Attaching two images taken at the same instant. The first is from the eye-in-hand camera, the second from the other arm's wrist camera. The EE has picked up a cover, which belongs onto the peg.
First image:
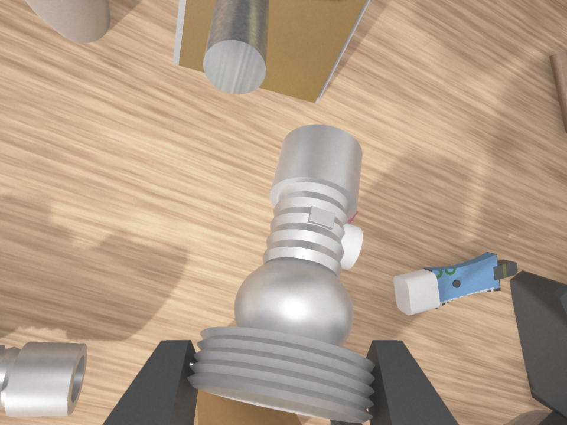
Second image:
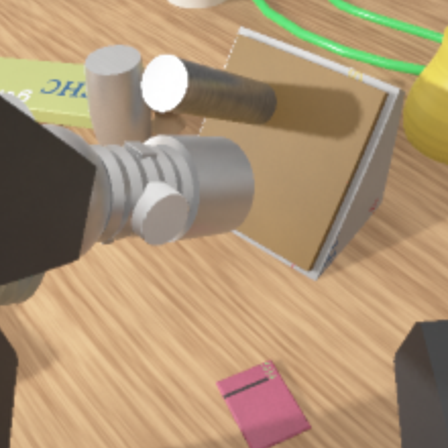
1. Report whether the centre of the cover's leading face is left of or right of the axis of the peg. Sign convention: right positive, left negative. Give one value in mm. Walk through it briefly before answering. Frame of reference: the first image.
Leading end at (321, 152), peg at (234, 69)
Gap along the axis ≈ 4.4 mm
Pushed straight on, it lands at (320, 141)
Its miss has a component of 85.9 px right
Scale that way ≈ 3.6 px/mm
Offset = 85.9 / 3.6 = 23.9 mm
Final answer: 23.9
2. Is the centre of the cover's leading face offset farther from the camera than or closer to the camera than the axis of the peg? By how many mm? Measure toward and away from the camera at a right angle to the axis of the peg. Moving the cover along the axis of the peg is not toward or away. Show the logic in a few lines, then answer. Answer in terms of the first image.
The first image: leading end at (321, 152), peg at (234, 69)
The second image: leading end at (217, 185), peg at (163, 82)
Let g be the gap along the axis, d the offset away from the first image's camera, and s the offset to the right in the first image
s ≈ 23.8 mm
In the first image it looks 18.6 mm out along the axis: 0.58 g + 0.79 d - 0.16 s = 18.6
In the second image it looks 21.8 mm across the axis (down is positive): 0.99 d - 0.13 s = 21.8
Solving: g = 4.4 mm, d = 25.1 mm
Final answer: Farther, 25.1 mm
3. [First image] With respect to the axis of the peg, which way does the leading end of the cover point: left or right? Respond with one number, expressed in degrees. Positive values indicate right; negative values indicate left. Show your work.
Leading end at (321, 152)
50 mm back along its center line: (292, 317)
If it were straight, that would be at (333, 317)
The difference has a component of 39.8 px left
At about 4.38 px/mm, that's 39.8 / 4.38 = 9.1 mm
Its rear end leans asin(9.1 / 50) = 10° that way, so its leading end points right
Final answer: 10
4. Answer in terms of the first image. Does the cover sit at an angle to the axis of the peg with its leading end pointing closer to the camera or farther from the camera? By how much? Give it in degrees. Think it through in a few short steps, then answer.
If it were straight, the cover would be seen about 47° from end-on
It's seen about 50° from end-on
Its rear end leans 50 - 47 = 3° farther from the camera, so its leading end points closer to the camera
Final answer: Closer, 3 deg
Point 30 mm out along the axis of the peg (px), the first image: (223, 158)
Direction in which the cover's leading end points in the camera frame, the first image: [0.18, -0.84, 0.50]
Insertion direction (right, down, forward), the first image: [0.00, -0.83, 0.56]
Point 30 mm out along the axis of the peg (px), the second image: (86, 66)
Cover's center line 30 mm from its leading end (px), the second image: (120, 191)
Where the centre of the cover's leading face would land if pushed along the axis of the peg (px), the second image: (226, 184)
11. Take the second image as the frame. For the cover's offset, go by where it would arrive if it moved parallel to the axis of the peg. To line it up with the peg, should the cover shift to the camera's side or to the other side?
the other side
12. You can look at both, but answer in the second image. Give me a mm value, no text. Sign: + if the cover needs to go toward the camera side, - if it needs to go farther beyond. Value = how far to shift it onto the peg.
-24.0
